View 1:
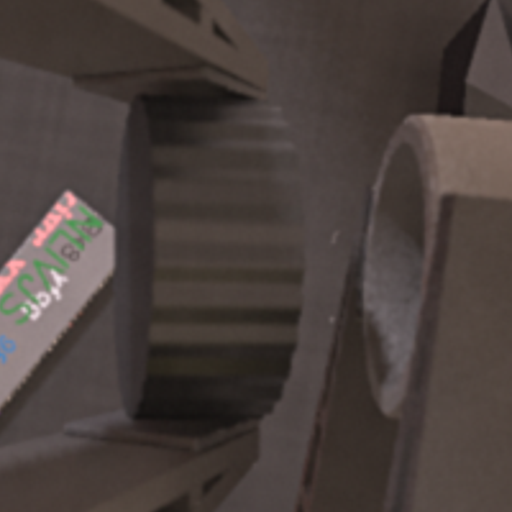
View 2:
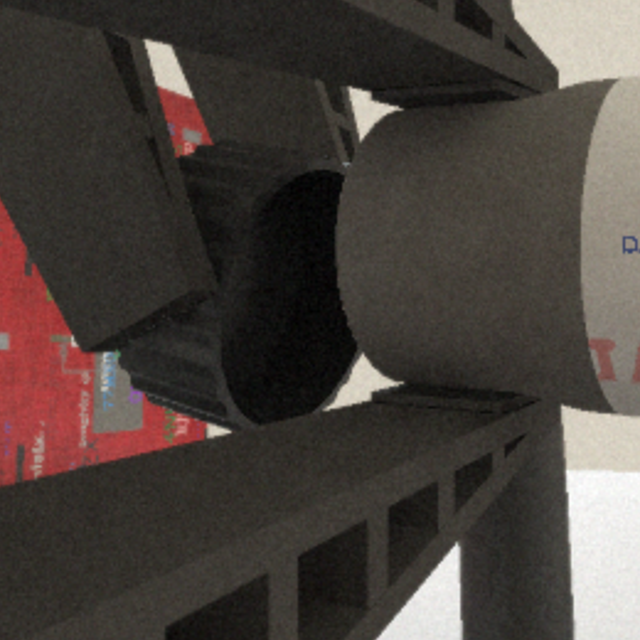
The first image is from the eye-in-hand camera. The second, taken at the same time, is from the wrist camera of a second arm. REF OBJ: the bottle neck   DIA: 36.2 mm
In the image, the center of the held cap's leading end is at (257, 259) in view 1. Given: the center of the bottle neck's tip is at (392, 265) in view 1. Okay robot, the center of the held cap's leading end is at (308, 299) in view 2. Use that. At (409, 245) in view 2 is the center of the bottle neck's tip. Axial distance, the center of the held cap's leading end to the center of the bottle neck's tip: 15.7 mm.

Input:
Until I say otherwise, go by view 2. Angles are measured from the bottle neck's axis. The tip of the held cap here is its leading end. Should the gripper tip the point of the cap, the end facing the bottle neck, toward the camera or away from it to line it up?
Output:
Toward the camera
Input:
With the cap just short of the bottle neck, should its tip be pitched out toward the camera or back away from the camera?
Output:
Out toward the camera
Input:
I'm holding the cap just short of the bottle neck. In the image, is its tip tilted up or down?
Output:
Down
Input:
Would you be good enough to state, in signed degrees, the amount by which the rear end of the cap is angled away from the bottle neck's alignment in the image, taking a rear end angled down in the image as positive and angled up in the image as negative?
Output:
-10°
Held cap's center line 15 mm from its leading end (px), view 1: (141, 256)
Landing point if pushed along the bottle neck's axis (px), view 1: (379, 268)
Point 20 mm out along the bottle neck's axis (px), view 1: (226, 253)
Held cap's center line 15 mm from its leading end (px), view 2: (223, 277)
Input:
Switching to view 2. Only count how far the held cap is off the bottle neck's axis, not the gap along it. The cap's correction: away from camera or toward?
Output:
Away from the camera.
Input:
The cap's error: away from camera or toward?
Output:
Toward the camera.
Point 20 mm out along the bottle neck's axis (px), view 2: (287, 245)
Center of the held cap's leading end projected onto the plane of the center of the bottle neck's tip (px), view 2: (405, 302)
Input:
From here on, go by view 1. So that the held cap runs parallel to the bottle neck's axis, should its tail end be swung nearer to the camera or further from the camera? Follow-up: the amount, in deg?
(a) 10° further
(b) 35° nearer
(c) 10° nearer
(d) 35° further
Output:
a
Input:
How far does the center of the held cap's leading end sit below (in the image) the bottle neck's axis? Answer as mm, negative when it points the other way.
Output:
0.4
